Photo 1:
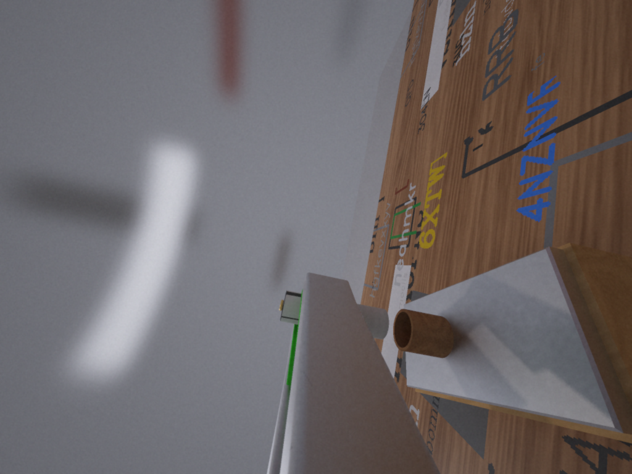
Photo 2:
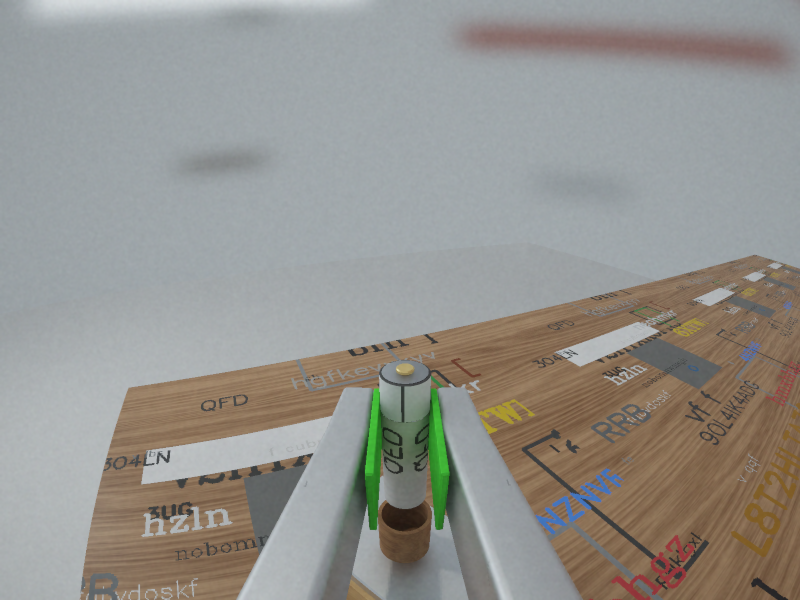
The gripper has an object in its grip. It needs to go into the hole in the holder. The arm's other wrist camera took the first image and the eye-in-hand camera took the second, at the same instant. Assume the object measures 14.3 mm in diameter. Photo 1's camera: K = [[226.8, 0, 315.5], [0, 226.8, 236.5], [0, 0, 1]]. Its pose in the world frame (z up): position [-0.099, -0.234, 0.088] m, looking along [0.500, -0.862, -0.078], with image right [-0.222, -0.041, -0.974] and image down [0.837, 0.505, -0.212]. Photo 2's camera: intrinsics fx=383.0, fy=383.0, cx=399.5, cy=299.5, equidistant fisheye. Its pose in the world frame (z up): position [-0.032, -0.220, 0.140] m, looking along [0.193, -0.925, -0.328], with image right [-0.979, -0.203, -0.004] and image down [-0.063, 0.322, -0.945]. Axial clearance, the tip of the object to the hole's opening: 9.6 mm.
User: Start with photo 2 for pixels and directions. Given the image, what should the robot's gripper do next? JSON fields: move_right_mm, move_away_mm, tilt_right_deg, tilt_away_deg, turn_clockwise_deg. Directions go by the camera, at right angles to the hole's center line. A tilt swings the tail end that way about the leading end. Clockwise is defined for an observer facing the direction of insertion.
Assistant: {"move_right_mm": -0.1, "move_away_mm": -1.1, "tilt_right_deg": 0, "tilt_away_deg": 0, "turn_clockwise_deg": 0}
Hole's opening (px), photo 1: (402, 329)
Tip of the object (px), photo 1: (383, 323)
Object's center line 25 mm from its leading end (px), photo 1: (333, 314)
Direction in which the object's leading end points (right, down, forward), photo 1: [0.98, 0.21, 0.08]
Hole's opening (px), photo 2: (404, 513)
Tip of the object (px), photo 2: (405, 494)
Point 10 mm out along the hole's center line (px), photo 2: (404, 495)
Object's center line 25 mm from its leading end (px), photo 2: (405, 441)
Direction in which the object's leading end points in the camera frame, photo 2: [0.01, 0.94, 0.33]
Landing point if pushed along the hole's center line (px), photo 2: (405, 511)
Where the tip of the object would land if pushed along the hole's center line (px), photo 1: (401, 327)
